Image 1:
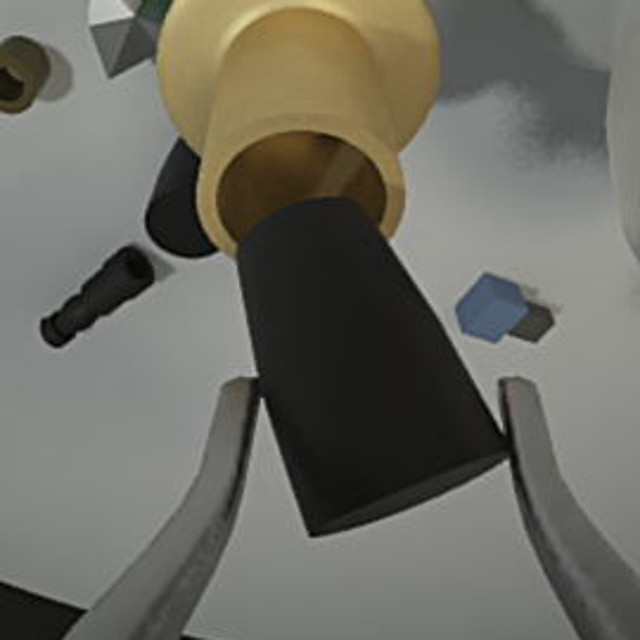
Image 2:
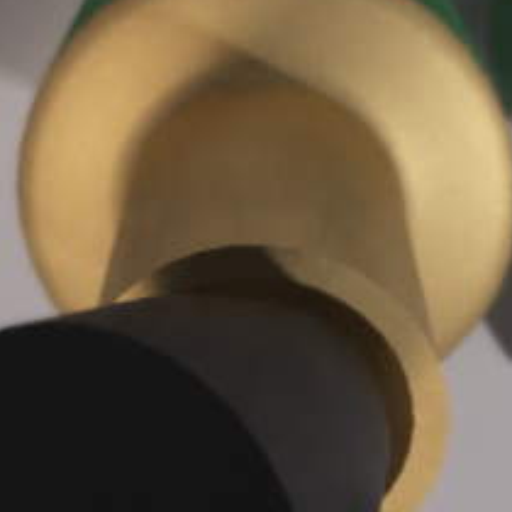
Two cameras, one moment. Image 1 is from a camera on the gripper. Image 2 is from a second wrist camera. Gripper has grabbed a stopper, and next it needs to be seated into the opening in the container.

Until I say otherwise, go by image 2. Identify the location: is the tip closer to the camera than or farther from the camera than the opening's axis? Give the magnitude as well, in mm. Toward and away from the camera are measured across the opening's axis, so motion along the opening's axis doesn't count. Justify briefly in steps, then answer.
Image 2: tip at [261, 430], opening at [259, 415]
Image 1: tip at [303, 240], opening at [301, 204]
Let g be the gap along the axis, d the offset away from image 2's camera, and s the offset to the right in image 2
s ≈ 0.2 mm
In image 2 it looks 1.2 mm out along the axis: 0.55 g + 0.84 d = 1.2
In image 1 it looks 5.8 mm out along the axis: 0.6 g - 0.79 d + 0.08 s = 5.8
Solving: g = 6.2 mm, d = -2.6 mm
Answer: closer, 2.6 mm
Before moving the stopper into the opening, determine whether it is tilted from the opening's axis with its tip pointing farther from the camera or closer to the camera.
farther
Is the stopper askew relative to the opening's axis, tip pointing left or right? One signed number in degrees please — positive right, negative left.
15
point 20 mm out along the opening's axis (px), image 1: [304, 287]
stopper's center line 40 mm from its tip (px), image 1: [400, 470]
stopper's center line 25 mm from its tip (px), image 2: [170, 503]
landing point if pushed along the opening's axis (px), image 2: [262, 391]
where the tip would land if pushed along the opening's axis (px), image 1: [302, 216]
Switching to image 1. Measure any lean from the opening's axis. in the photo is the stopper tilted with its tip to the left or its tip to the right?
left
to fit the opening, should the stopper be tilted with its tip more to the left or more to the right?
right
